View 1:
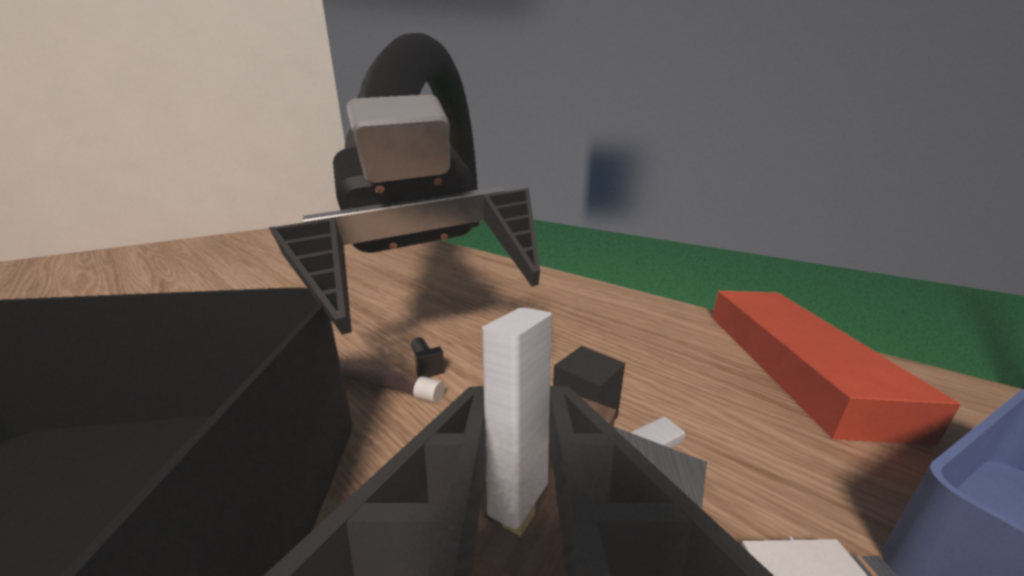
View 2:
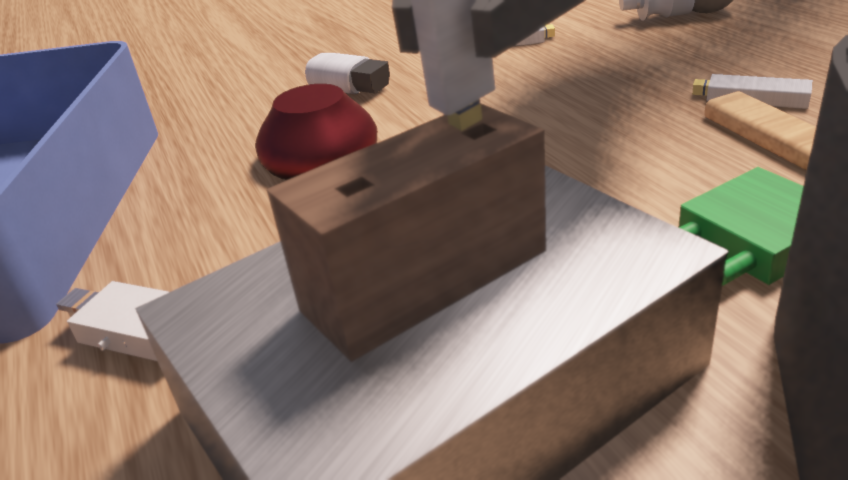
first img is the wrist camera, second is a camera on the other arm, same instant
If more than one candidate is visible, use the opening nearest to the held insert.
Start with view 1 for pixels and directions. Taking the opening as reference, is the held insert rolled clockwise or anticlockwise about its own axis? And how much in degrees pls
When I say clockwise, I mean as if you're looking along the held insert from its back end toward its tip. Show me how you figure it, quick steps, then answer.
Across its tip, its midline runs from (510, 516) to (528, 525)
Matched to the opening, that would run from (510, 516) to (528, 525)
So it's rolled about 0°
So: 0 degrees
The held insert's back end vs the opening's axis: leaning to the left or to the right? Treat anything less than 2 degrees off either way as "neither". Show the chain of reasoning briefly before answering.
Tip at (519, 520)
30 mm back along its center line: (519, 398)
If it were straight, that would be at (520, 410)
The difference has a component of 0.7 px to the left
At about 5.18 px/mm, that's 0.7 / 5.18 = 0.1 mm
Its back end leans asin(0.1 / 30) = 0° that way
So: neither
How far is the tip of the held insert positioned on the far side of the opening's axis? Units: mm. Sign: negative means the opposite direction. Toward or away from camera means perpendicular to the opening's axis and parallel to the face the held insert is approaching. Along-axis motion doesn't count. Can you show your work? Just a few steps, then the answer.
View 1: tip at (519, 520), opening at (500, 509)
View 2: tip at (465, 121), opening at (478, 131)
Let g be the gap along the axis, d the offset away from view 1's camera, and s the offset to the right in view 1
s ≈ 4.1 mm
In view 1 it looks -2.3 mm out along the axis: 0.6 g + 0.8 d - 0.03 s = -2.3
In view 2 it looks 2.4 mm out along the axis: 0.9 g - 0.42 d + 0.15 s = 2.4
Solving: g = 0.5 mm, d = -3.1 mm
So: -3.1
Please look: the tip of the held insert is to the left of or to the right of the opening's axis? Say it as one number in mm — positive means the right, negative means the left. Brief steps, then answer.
Tip at (519, 520), opening at (500, 509)
Gap along the axis ≈ 0.6 mm
Pushed straight in, it lands at (518, 522)
Its miss has a component of 18.6 px to the right
Scale that way ≈ 4.48 px/mm
Offset = 18.6 / 4.48 = 4.2 mm
So: +4.2
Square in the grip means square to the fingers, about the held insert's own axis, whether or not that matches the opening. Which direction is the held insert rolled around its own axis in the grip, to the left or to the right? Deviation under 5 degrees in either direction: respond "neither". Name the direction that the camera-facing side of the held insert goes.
Left
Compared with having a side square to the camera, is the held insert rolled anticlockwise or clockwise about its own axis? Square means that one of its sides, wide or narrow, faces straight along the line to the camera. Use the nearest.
Clockwise
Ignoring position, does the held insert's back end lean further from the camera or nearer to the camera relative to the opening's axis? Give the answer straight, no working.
Further
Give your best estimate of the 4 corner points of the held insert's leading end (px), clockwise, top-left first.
(517, 506), (535, 514), (521, 537), (502, 527)
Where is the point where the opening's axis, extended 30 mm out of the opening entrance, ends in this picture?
(498, 402)
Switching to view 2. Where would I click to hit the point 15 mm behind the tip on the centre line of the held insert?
(457, 62)
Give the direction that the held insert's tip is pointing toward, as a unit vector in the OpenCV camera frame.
[0.15, 0.74, 0.66]
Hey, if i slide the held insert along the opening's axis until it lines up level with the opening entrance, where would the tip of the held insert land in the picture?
(465, 124)
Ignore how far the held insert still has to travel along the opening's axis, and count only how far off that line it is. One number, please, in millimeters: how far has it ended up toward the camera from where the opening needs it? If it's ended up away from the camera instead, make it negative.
-4.3 mm
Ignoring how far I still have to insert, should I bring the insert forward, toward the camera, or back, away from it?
I should bring it forward.
